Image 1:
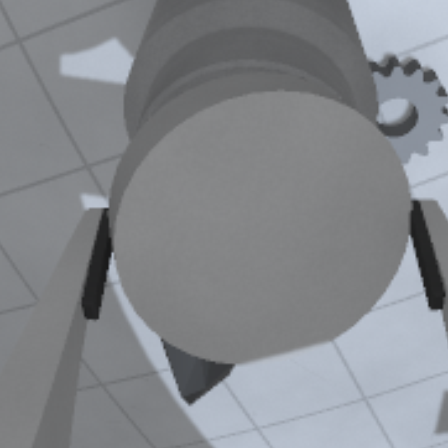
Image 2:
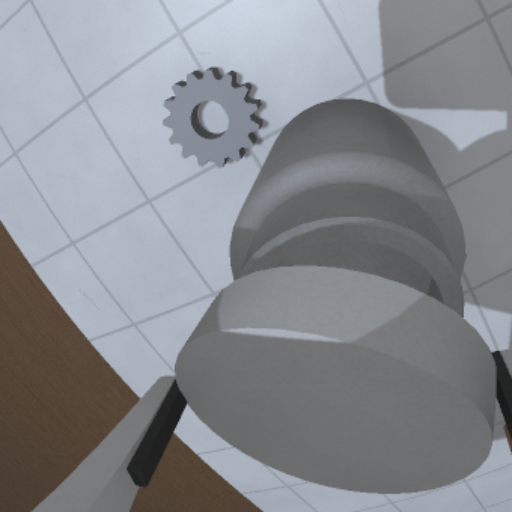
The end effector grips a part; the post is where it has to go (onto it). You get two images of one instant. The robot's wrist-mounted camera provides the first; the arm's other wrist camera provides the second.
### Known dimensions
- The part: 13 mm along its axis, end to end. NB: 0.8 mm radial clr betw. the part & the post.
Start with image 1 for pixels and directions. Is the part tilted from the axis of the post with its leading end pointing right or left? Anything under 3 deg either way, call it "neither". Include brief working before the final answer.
Leading end at [252, 209]
10 mm back along its center line: [265, 231]
If it were straight, that would be at [251, 240]
The difference has a component of 13.5 px right
At about 5.44 px/mm, that's 13.5 / 5.44 = 2.5 mm
Its rear end leans asin(2.5 / 10) = 14° that way, so its leading end points left
So: Left
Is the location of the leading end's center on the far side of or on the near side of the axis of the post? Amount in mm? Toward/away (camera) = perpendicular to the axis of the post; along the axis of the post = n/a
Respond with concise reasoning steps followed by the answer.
Image 1: leading end at [252, 209], post at [250, 170]
Image 2: leading end at [344, 373], post at [347, 324]
Let g be the gap along the axis, d the offset away from image 1's camera, and s the offset to the right in image 1
s ≈ 0.5 mm
In image 1 it looks 7.8 mm out along the axis: 0.53 g + 0.85 d = 7.8
In image 2 it looks 9.5 mm out along the axis: 0.63 g - 0.78 d + 0.05 s = 9.5
Solving: g = 14.9 mm, d = -0.1 mm
So: 0.1 mm to the near side
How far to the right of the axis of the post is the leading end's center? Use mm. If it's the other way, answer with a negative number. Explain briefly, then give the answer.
Leading end at [252, 209], post at [250, 170]
Gap along the axis ≈ 15.0 mm
Pushed straight on, it lands at [252, 169]
Its miss has a component of 2.2 px right
Scale that way ≈ 4.7 px/mm
Offset = 2.2 / 4.7 = 0.5 mm
So: 0.5
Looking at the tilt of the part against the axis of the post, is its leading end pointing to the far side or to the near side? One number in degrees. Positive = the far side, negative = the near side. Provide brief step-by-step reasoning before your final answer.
Leading end at [252, 209]
10 mm back along its center line: [265, 231]
If it were straight, that would be at [251, 240]
The difference has a component of 7.3 px to the near side
At about 4.28 px/mm, that's 7.3 / 4.28 = 1.7 mm
Its rear end leans asin(1.7 / 10) = 10° that way, so its leading end points to the far side
So: 10
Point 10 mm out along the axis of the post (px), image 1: [249, 196]
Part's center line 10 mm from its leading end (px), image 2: [329, 417]
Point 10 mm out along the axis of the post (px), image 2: [346, 355]
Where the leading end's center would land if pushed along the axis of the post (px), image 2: [345, 325]
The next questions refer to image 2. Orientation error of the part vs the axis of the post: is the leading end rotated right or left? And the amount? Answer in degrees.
14 deg right
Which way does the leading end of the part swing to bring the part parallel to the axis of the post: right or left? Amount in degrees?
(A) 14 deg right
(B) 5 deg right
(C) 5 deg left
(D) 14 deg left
D
